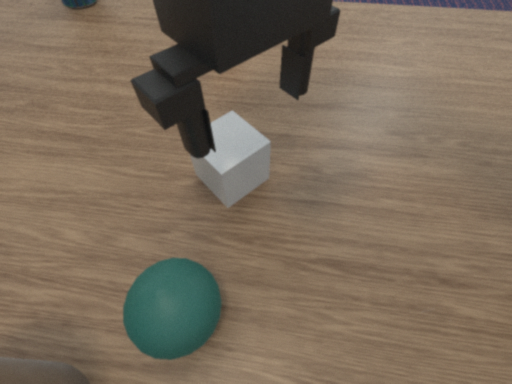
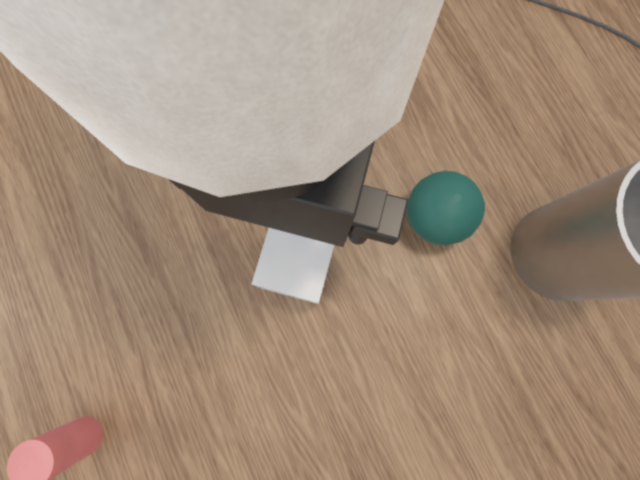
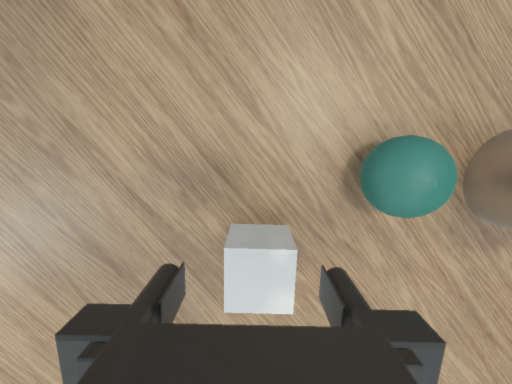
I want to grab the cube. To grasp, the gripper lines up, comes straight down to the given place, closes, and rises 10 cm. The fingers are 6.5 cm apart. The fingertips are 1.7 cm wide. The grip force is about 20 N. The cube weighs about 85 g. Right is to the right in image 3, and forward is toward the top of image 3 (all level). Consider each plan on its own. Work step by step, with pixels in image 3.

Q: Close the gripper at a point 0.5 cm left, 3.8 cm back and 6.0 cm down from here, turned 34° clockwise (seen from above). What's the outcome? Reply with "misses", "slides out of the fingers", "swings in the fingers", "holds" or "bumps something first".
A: Open fingertips: (211, 258) and (281, 302)
Their height above the table: 2.0 cm
Way in: clear.
The fingers overlap it by 2.6 cm from their tips.
They meet a corner or a slope.
That's too steep for friction to hold.
Answer: slides out of the fingers

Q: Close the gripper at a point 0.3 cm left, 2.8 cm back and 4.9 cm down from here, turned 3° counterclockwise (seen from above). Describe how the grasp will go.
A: Open fingertips: (203, 278) and (296, 275)
Their height above the table: 3.0 cm
Way in: clear.
The fingers overlap it by 1.5 cm from their tips.
Width at the pads: 4.5 cm
Once gripped, the pads press on it head-on.
Weight: about 85 g
Center of mass: (259, 264), 0.5 cm horizontally from the middle of where it's gripped
The pads can hold that.
Answer: It's held firmly, and lifts cleanly.

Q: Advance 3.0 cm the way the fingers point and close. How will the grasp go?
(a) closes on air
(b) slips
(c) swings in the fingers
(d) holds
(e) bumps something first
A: Open fingertips: (199, 250) and (307, 253)
Their height above the table: 4.9 cm
Way in: clear.
Between the pads: nothing. They close 0.4 cm short of it.
Answer: a

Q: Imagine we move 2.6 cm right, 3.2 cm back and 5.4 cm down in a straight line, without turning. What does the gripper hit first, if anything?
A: Path of the gripper's tip: (252, 279) to (289, 277)
Height above the table: 7.9 cm to 2.5 cm
After 4.3 cm, a finger hits the cube at (227, 265).
Answer: The cube

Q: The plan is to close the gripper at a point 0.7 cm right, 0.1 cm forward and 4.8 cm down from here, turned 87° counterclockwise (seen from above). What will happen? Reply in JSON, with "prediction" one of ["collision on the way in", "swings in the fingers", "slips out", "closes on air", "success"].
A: Open fingertips: (260, 282) and (267, 191)
Their height above the table: 3.1 cm
Way in: a finger hits the cube at (273, 295).
Answer: {"prediction": "collision on the way in"}

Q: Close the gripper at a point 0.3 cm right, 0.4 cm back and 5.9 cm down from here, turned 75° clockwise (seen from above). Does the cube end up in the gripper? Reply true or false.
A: Open fingertips: (246, 196) and (267, 278)
Their height above the table: 2.1 cm
Way in: a finger hits the cube at (257, 301).
Answer: false

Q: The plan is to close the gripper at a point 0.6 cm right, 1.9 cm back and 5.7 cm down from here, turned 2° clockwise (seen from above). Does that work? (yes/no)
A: Open fingertips: (217, 257) and (306, 262)
Their height above the table: 2.3 cm
Way in: clear.
The fingers overlap it by 2.3 cm from their tips.
Width at the pads: 4.5 cm
Once gripped, the pads press on it head-on.
Weight: about 85 g
Center of mass: (259, 264), 0.3 cm horizontally from the middle of where it's gripped
The pads can hold that.
Answer: yes
